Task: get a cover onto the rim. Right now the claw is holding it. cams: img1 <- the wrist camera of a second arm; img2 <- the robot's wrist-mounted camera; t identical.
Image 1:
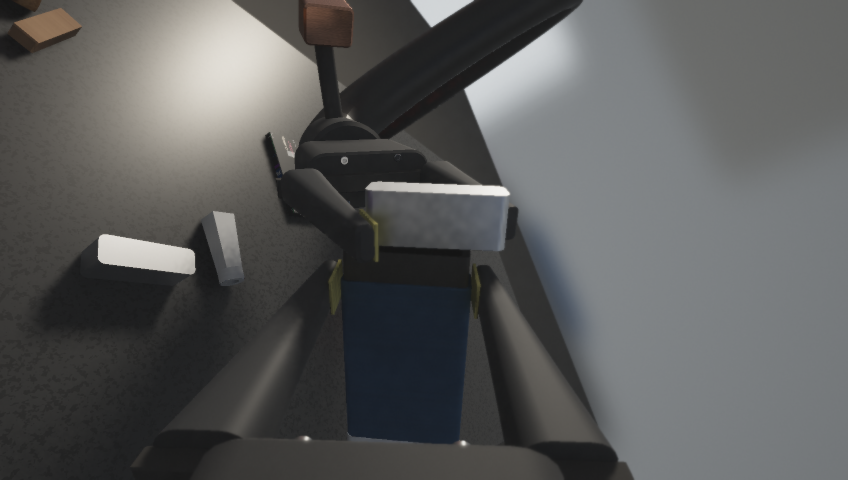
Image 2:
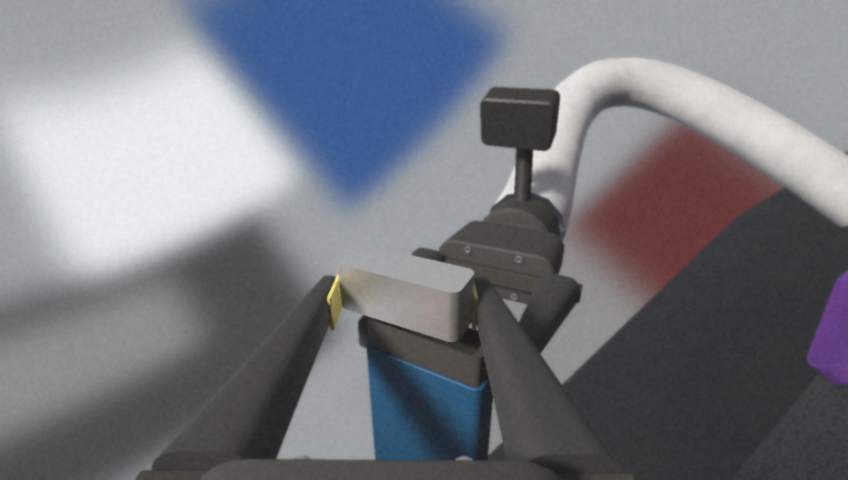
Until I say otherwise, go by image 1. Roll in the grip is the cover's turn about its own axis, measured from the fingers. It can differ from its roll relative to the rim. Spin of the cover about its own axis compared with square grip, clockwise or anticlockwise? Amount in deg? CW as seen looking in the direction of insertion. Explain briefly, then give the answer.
Across its leading end, its midline runs from (368, 238) to (502, 244)
Square in the fingers, that would run from (370, 248) to (490, 234)
So it's rolled about 27° clockwise
So: clockwise, 27°

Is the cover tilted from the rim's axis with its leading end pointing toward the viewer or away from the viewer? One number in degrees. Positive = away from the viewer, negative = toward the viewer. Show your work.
If it were straight, the cover would be seen about 70° from end-on
It's seen about 72° from end-on
Its tail end leans 72 - 70 = 2° away from the viewer, so its leading end points toward the viewer
So: -2

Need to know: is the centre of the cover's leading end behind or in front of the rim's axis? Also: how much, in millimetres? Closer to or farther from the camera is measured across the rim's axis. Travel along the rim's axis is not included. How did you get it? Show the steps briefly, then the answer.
Image 1: leading end at (435, 241), rim at (407, 246)
Image 2: leading end at (405, 312), rim at (428, 327)
Let g be the gap along the axis, d the offset away from image 1's camera, and s the offset to the right in image 1
s ≈ 12.0 mm
In image 1 it looks 2.7 mm out along the axis: 0.93 g + 0.36 d - 0.01 s = 2.7
In image 2 it looks 6.5 mm out along the axis: 0.81 g - 0.54 d + 0.24 s = 6.5
Solving: g = 3.6 mm, d = -1.4 mm
So: in front, 1.4 mm
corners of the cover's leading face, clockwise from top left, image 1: (372, 231), (498, 237), (505, 252), (364, 245)
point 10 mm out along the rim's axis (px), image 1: (408, 225)
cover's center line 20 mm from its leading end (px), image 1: (437, 196)
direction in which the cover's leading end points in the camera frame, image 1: [-0.03, 0.95, 0.31]
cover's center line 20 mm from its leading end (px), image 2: (403, 273)
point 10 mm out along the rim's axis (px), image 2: (428, 307)
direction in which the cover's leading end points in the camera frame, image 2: [0.02, 0.90, 0.43]
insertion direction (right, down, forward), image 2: [0.00, 0.92, 0.40]
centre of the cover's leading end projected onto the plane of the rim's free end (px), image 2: (405, 318)
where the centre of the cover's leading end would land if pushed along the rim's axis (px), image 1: (434, 248)

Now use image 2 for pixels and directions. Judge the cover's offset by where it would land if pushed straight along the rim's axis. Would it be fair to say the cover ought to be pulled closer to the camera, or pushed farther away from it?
pulled

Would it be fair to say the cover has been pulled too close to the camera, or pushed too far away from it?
pushed

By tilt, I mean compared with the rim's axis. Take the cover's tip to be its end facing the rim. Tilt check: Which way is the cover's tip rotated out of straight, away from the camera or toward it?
The tip is rotated 2° away from the camera.

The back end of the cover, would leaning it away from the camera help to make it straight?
Yes
